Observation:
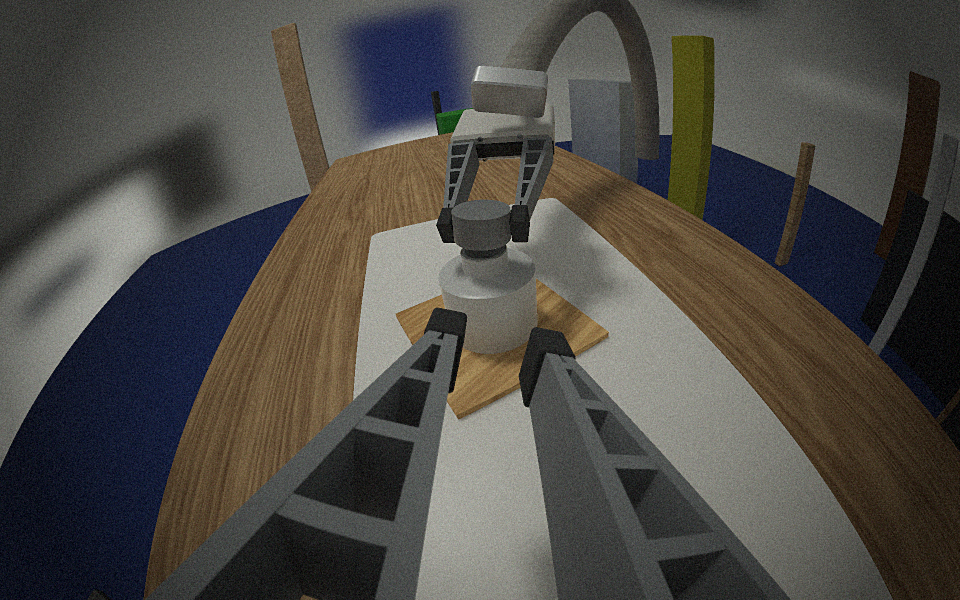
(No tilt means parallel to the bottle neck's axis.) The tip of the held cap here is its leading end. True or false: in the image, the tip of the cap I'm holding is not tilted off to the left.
False

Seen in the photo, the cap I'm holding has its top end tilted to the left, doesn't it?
No
